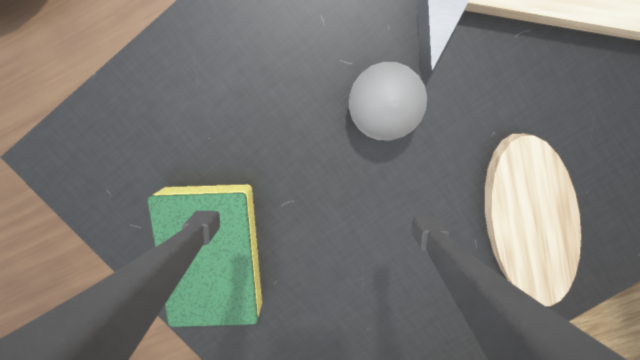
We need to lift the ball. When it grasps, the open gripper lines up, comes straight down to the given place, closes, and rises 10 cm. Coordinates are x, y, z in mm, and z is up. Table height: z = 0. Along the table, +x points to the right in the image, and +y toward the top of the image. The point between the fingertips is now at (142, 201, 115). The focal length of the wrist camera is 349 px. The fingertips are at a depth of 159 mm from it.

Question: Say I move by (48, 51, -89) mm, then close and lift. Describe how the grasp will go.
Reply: It's held firmly, and lifts cleanly.
